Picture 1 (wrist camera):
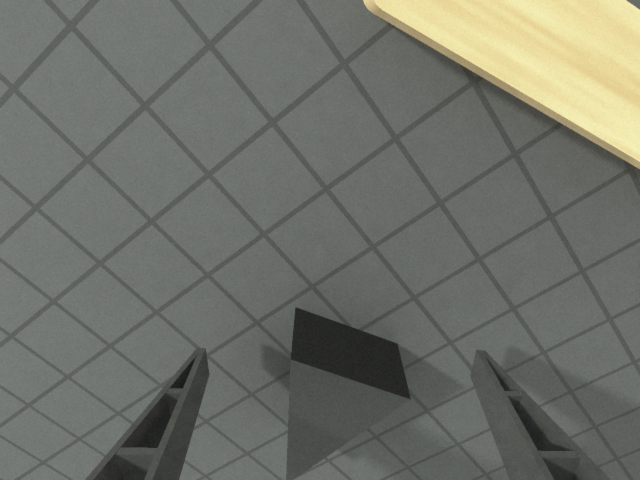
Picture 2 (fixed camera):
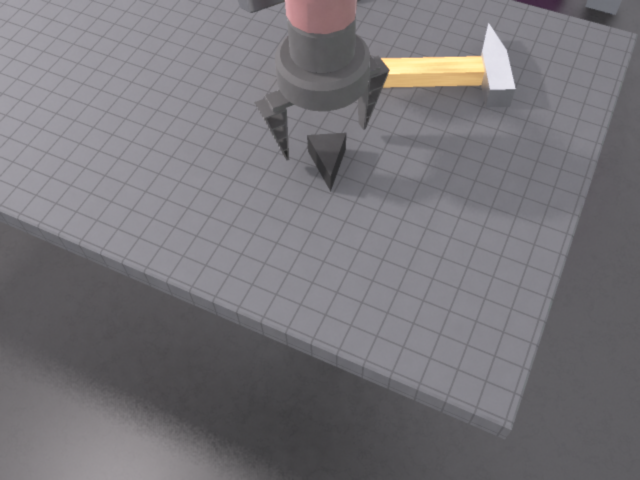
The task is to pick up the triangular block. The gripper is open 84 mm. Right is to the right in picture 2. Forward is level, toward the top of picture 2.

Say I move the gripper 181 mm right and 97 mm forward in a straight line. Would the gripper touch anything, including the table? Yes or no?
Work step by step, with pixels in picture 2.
Path of the gripper's tip: (324, 141) to (491, 70)
Height above the table: 17 mm to 17 mm
After 27 mm, a finger hits the triangular block at (312, 144).
Answer: Yes
